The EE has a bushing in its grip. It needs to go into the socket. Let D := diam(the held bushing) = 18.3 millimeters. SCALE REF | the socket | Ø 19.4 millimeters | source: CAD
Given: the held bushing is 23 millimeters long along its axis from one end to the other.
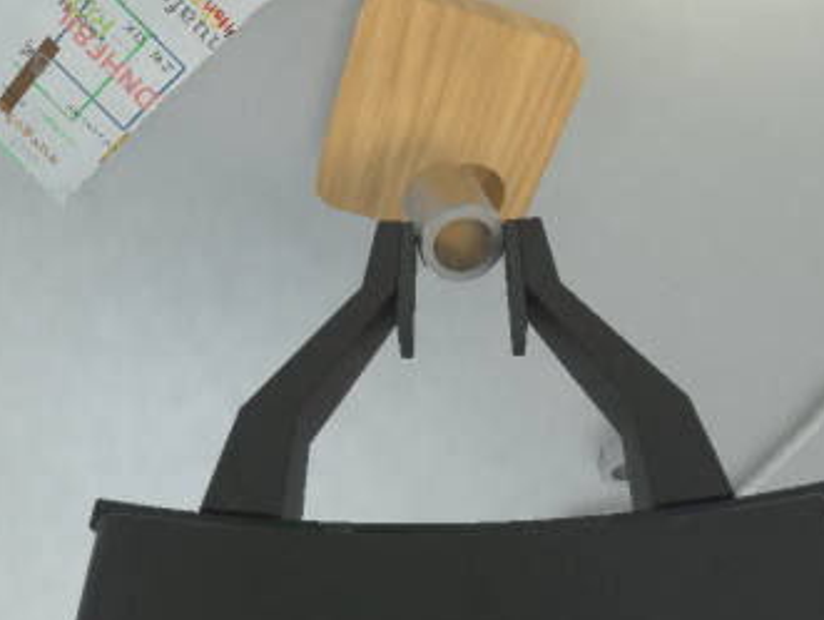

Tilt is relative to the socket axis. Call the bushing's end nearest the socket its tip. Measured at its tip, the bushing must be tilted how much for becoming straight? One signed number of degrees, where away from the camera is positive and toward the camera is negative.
-9°
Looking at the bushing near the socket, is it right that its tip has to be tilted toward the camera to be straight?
Yes
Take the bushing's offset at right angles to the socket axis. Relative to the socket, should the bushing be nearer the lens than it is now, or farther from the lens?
Farther
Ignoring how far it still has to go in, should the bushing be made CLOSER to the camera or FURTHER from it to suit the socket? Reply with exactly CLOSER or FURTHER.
FURTHER
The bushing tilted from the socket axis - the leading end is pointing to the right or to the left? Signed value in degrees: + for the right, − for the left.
-11
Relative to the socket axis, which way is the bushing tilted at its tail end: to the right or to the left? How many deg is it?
right, 11 degrees
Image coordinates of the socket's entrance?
(469, 194)
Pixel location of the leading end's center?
(442, 198)
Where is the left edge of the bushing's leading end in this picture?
(403, 202)
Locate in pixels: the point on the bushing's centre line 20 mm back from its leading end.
(460, 238)
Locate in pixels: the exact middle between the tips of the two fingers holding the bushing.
(459, 237)
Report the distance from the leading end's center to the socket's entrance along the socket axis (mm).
18.5 mm
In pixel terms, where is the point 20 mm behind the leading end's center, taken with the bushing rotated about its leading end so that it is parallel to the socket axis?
(441, 251)
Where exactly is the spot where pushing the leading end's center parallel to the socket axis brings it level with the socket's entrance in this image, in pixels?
(443, 158)
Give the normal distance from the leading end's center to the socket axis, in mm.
12.9 mm
